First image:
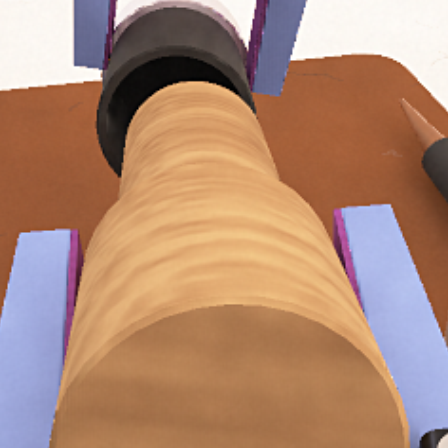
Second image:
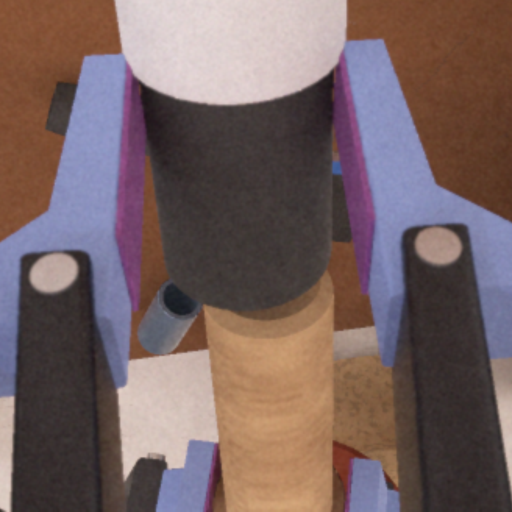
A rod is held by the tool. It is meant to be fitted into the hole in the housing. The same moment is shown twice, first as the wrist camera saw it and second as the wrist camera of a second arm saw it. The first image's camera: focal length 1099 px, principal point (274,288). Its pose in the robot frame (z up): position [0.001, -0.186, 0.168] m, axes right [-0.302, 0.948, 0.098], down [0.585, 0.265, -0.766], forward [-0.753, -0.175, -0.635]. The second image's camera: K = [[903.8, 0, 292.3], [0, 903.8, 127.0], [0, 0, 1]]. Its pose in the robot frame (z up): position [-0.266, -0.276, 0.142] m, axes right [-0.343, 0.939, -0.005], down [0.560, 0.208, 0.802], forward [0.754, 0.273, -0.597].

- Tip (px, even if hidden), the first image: (194,147)
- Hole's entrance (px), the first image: (177,126)
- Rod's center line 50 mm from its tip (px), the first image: (207,251)
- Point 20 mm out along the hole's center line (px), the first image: (177,161)
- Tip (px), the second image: (267,280)
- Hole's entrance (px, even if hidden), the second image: (247,249)
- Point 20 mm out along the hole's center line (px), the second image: (253,333)
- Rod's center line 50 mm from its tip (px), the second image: (277,465)
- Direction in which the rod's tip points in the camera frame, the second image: [-0.02, -0.82, -0.57]
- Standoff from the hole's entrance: 8.1 mm
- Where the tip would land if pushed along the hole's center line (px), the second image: (265,244)
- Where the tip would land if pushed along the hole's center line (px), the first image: (193,133)
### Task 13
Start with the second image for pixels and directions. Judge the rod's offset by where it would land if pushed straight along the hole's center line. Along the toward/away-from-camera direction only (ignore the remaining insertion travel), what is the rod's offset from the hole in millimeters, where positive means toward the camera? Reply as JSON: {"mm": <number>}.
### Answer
{"mm": -0.8}
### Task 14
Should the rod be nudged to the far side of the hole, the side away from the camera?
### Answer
No
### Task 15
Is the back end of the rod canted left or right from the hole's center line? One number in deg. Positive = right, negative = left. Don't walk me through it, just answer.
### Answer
+0.3
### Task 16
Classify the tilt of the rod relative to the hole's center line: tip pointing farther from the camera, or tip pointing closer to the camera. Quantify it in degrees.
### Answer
Farther, 2.1°
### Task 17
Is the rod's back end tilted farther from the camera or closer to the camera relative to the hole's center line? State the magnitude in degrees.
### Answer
Closer, 2.1°
